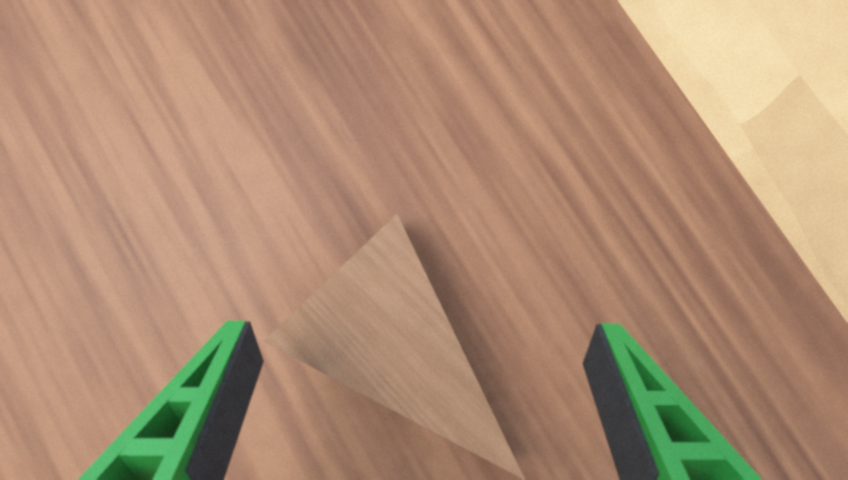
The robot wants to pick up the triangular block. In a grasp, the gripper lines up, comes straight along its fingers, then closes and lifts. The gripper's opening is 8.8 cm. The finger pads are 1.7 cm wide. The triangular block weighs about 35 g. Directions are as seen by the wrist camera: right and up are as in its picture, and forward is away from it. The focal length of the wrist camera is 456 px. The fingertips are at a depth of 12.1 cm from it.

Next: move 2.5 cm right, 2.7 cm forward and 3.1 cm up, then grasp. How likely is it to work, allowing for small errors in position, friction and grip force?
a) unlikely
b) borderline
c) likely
a

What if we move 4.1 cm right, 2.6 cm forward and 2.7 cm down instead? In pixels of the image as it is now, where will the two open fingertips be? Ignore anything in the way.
[414, 406] and [686, 408]

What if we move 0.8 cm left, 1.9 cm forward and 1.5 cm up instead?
[252, 279] and [538, 281]

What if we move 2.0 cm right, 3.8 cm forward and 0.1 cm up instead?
[355, 315] and [607, 317]

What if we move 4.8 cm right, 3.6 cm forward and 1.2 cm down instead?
[433, 352] and [688, 354]

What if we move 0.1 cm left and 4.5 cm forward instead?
[299, 313] and [540, 315]

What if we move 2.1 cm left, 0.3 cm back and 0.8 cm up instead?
[171, 314] and [510, 317]

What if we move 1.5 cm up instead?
[257, 285] and [588, 287]

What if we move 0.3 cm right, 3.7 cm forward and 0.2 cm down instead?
[304, 322] and [557, 324]
